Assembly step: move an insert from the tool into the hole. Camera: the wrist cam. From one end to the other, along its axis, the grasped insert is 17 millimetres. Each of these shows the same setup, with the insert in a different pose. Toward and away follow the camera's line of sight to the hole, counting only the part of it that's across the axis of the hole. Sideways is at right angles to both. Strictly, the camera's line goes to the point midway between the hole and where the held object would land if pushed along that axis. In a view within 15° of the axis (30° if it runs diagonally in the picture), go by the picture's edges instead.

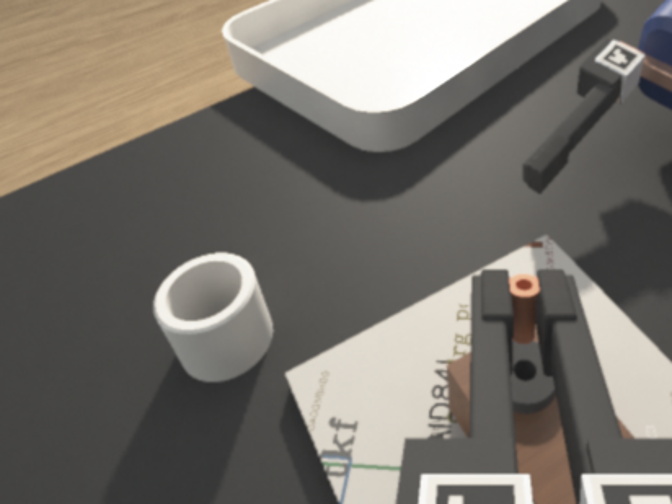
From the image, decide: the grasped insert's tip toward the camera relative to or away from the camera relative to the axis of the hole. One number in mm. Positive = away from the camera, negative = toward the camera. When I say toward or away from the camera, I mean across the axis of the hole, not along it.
-1.5
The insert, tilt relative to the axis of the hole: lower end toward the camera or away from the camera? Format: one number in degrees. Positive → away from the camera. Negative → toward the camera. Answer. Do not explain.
-13
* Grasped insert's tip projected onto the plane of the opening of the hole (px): (519, 374)

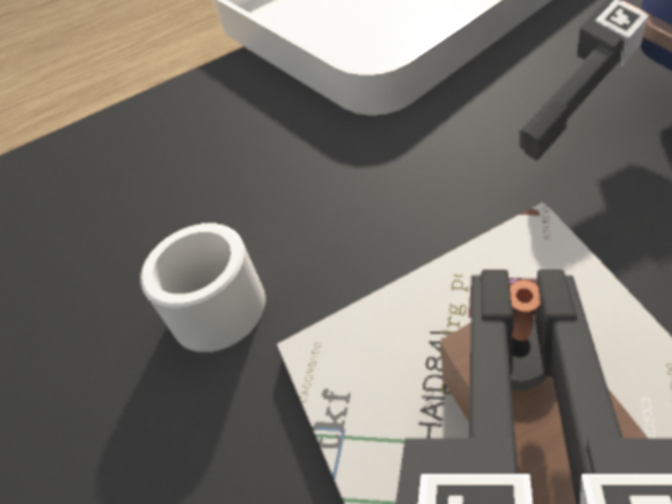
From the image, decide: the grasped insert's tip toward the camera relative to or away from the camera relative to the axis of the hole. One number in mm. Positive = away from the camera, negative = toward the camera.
0.1
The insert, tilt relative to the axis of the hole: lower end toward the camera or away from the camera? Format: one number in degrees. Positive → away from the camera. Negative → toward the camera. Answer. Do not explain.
0
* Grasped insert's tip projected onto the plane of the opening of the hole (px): (519, 346)

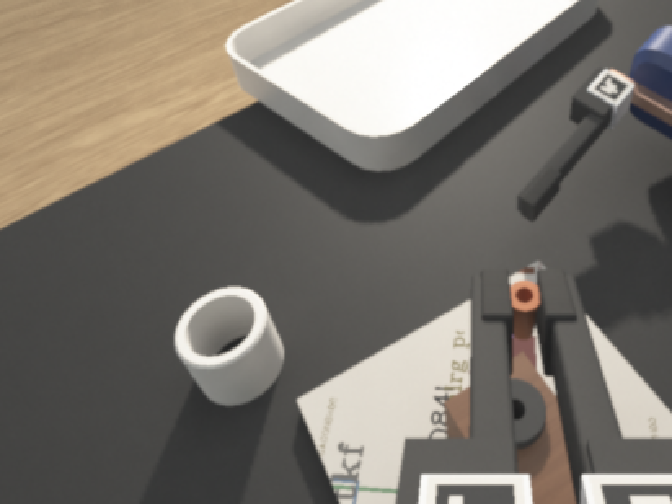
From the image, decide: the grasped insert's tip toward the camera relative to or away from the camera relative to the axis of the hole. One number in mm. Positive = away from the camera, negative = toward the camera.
2.9
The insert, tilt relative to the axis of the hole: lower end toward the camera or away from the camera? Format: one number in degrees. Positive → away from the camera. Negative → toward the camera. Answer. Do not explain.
1
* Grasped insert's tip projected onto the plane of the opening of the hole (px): (515, 400)

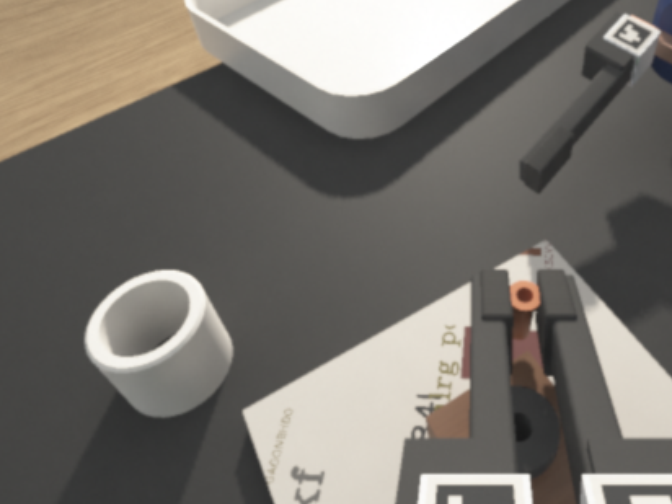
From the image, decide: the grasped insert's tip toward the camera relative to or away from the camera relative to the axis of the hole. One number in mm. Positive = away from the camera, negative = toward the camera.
25.5
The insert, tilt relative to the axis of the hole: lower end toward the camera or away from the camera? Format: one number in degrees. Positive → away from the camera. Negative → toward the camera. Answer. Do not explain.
-1
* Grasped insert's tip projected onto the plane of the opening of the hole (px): (518, 329)

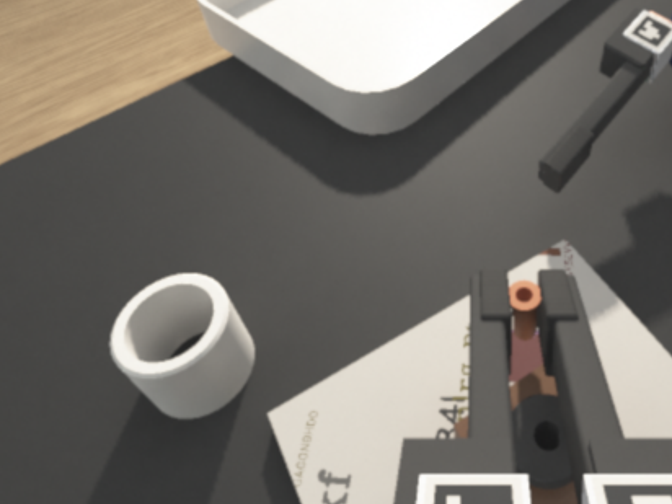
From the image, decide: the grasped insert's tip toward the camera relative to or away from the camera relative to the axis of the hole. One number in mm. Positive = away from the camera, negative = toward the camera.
25.0
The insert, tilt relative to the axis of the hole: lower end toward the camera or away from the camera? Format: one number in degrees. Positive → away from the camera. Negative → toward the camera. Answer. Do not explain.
-2
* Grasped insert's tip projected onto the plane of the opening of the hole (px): (524, 332)

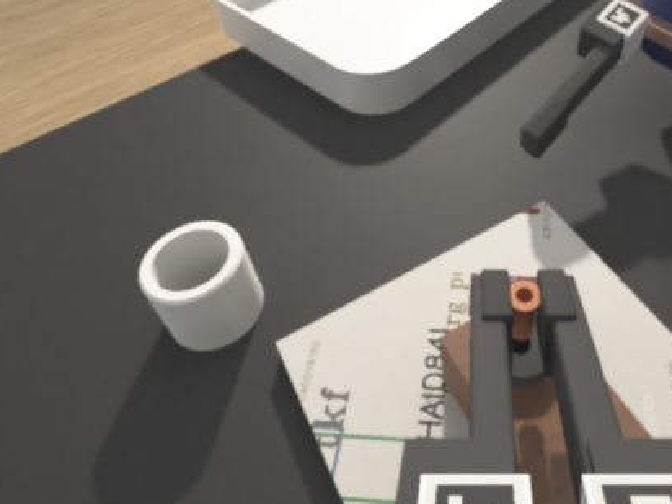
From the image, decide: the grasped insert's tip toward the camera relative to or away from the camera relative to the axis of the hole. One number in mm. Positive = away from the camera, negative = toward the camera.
0.0
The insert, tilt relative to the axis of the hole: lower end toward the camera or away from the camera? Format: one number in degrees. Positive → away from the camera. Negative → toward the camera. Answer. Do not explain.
0
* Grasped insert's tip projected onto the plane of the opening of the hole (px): (519, 343)

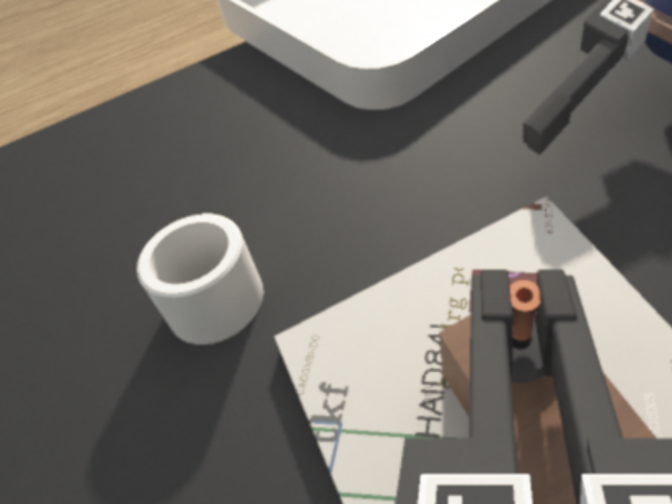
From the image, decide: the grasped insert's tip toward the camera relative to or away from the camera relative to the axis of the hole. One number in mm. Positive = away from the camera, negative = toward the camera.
0.1
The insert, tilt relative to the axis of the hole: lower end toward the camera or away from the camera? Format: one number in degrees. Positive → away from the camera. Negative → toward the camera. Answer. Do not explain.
0
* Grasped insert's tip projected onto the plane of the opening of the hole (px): (520, 337)

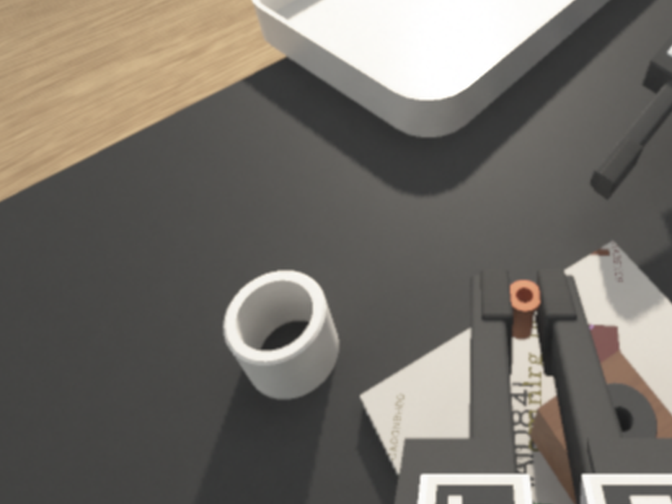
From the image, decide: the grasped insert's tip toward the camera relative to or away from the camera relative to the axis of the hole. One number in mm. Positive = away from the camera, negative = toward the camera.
1.0
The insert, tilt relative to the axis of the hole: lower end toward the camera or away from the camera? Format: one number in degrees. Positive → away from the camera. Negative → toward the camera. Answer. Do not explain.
-3
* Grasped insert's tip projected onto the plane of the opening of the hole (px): (514, 362)
